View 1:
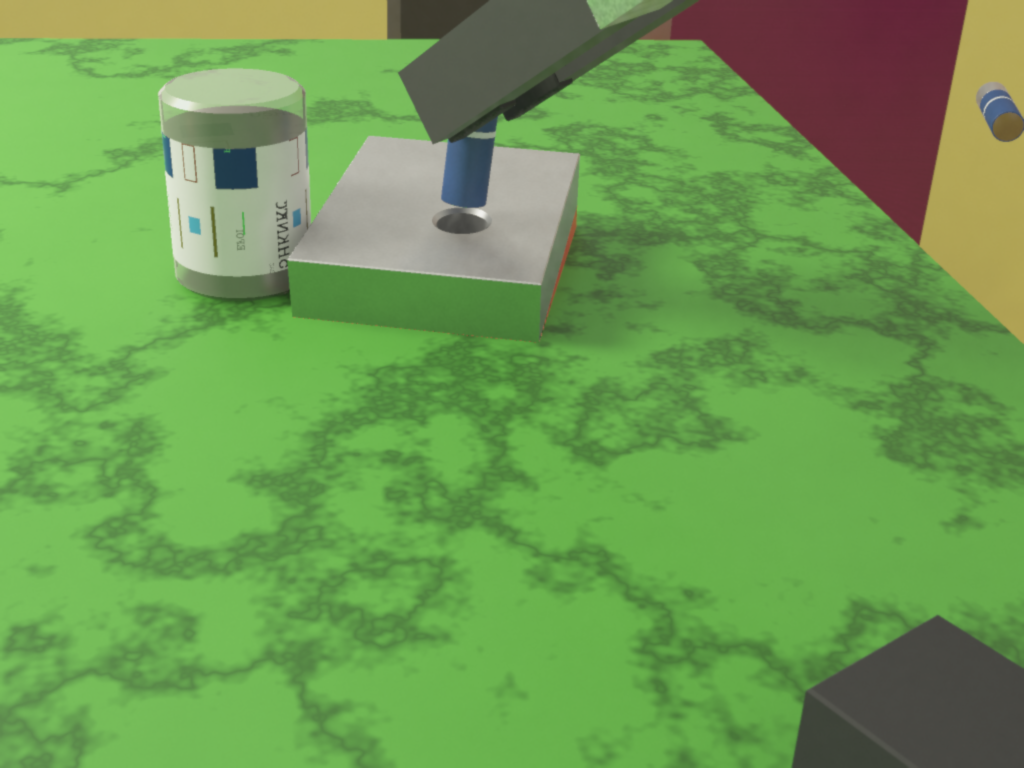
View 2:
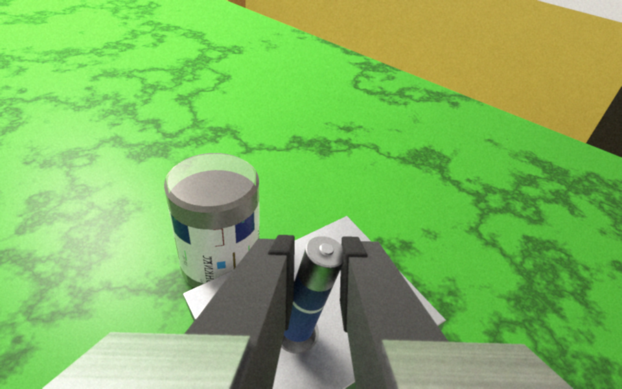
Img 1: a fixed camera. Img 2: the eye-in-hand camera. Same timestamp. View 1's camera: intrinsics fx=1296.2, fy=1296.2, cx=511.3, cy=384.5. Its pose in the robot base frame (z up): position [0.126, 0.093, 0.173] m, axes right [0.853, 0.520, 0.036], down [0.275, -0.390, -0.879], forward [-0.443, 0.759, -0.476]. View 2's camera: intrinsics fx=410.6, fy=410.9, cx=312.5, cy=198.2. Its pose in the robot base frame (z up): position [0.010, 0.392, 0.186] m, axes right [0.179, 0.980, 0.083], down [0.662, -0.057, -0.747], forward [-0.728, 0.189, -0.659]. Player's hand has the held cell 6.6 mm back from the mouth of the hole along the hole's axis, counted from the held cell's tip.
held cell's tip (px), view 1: (463, 202)
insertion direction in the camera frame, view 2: [-0.01, 0.72, 0.70]
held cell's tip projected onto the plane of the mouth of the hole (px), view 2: (296, 334)
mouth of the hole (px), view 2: (297, 332)
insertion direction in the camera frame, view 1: [-0.02, 0.83, 0.55]
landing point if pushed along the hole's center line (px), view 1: (463, 221)
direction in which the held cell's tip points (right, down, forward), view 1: [-0.14, 0.92, 0.37]

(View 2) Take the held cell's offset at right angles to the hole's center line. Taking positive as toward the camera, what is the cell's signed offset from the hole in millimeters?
+1 mm
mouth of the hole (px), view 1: (462, 220)

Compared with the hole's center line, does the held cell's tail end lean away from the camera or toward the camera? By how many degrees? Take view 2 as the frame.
away, 1.7°

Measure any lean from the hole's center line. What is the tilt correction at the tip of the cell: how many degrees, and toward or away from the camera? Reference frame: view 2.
1.7° away from the camera
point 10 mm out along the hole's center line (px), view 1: (462, 191)
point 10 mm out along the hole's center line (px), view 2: (296, 321)

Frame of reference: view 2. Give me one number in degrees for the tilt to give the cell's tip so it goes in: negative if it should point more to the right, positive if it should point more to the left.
-13.1°

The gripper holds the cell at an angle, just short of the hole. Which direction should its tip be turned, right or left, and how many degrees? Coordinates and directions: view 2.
Right, 13.1 degrees
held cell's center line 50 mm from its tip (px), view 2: (326, 250)
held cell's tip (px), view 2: (296, 326)
